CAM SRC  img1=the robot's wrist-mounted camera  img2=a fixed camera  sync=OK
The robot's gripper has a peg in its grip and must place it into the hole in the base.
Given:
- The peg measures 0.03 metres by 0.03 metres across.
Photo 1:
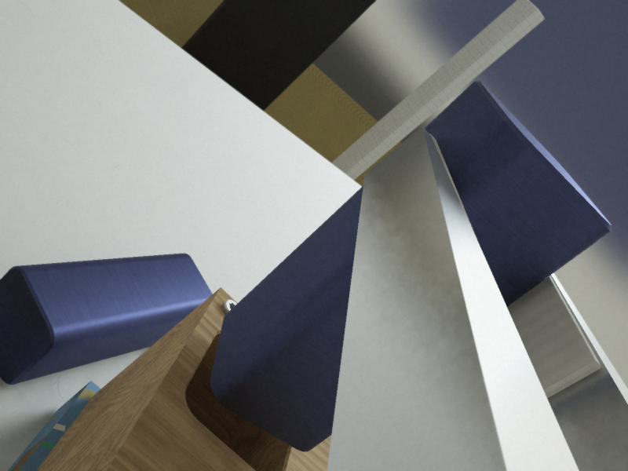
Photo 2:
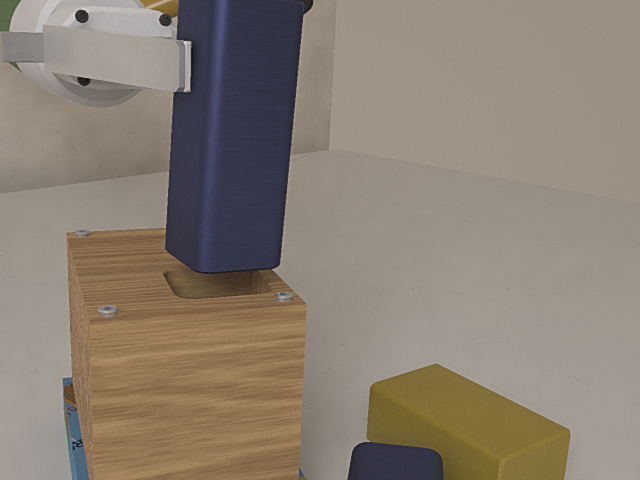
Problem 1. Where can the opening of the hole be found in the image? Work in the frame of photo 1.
[248, 400]
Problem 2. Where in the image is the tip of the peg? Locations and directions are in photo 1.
[266, 379]
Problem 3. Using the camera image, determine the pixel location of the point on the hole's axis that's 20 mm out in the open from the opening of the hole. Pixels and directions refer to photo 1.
[306, 358]
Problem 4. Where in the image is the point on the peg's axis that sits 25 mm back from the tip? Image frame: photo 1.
[338, 319]
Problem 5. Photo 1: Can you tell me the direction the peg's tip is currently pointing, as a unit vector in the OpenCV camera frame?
[-0.68, 0.63, 0.38]
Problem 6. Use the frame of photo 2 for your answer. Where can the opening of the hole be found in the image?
[217, 280]
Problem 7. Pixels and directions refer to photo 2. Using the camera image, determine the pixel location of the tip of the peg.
[221, 258]
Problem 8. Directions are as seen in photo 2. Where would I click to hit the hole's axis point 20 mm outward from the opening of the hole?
[217, 219]
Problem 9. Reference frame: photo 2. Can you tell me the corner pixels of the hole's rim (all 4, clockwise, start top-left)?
[161, 269], [249, 263], [276, 292], [179, 299]
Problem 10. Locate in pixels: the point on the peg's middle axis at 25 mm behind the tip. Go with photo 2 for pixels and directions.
[227, 181]
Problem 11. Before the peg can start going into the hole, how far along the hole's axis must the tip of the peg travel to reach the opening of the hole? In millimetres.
7.5 mm
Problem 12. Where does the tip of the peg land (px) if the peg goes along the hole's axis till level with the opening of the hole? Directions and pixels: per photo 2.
[221, 280]
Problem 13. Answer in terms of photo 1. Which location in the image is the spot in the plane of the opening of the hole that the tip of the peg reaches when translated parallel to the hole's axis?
[245, 395]
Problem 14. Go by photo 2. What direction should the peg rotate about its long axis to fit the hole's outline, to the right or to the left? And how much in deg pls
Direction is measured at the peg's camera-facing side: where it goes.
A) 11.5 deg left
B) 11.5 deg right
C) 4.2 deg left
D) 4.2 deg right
A
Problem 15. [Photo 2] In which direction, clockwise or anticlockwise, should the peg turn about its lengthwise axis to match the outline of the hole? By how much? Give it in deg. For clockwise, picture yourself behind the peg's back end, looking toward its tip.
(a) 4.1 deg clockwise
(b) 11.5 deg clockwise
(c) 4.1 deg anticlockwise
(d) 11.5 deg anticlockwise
b
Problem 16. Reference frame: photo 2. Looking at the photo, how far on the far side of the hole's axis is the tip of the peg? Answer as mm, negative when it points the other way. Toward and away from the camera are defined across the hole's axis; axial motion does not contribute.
-0.3
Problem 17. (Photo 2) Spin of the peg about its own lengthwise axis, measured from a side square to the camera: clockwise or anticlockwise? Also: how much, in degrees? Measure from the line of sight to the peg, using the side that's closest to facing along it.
26.8 deg anticlockwise
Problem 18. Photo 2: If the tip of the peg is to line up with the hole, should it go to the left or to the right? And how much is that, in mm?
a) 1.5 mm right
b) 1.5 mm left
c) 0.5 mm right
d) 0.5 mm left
b
